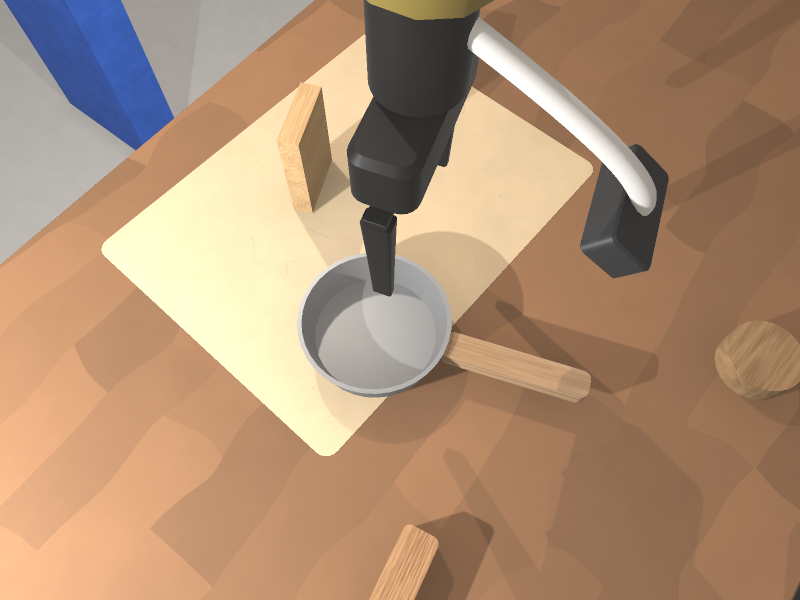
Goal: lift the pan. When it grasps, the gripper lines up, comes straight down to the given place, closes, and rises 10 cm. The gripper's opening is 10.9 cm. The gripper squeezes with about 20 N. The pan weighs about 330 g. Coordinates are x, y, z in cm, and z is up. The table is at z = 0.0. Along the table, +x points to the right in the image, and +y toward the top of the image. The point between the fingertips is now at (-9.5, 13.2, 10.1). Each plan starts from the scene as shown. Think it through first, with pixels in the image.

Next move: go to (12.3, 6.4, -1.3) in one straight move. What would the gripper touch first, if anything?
Path of the gripper's tip: (412, 222) to (671, 367)
Height above the table: 10.1 cm to -1.3 cm
After 16.1 cm, a finger hits the pan at (562, 378).
Answer: The pan

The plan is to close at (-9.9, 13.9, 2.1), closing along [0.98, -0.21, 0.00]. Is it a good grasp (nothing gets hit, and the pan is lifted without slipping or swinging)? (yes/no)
Open fingertips: (343, 255) and (471, 280)
Their height above the table: 2.1 cm
Way in: clear.
The fingers overlap it by 1.3 cm from their tips.
They only catch its edge, so the first finger pushes it aside.
Answer: no
